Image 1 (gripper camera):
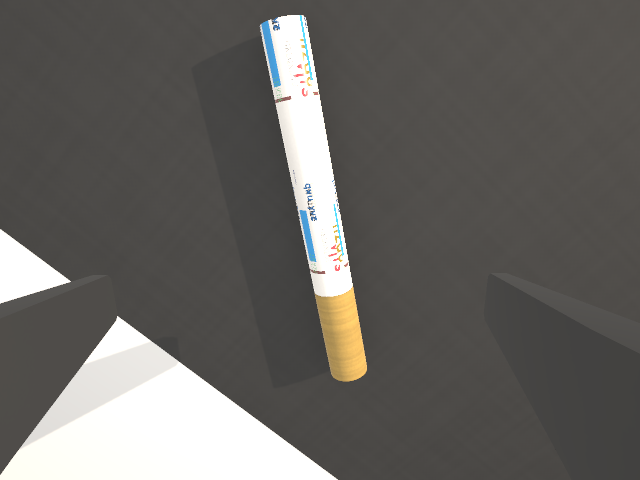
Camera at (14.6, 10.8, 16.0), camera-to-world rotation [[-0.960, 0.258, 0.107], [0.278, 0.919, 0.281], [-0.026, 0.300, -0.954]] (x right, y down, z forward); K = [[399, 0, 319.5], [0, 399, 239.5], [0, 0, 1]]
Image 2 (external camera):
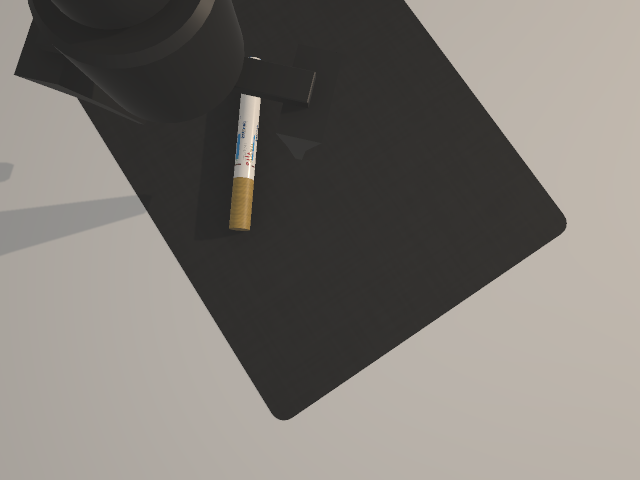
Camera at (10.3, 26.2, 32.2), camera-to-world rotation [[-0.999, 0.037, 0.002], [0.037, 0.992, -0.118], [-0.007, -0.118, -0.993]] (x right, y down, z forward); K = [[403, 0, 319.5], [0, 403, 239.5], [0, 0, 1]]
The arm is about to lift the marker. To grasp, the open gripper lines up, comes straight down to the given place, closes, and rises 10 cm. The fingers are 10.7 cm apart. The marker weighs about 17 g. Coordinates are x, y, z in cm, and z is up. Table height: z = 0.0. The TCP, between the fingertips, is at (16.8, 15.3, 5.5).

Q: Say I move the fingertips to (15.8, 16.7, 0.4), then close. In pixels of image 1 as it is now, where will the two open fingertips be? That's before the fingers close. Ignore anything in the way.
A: (212, 267) and (470, 265)

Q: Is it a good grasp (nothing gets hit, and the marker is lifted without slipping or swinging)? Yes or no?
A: Yes
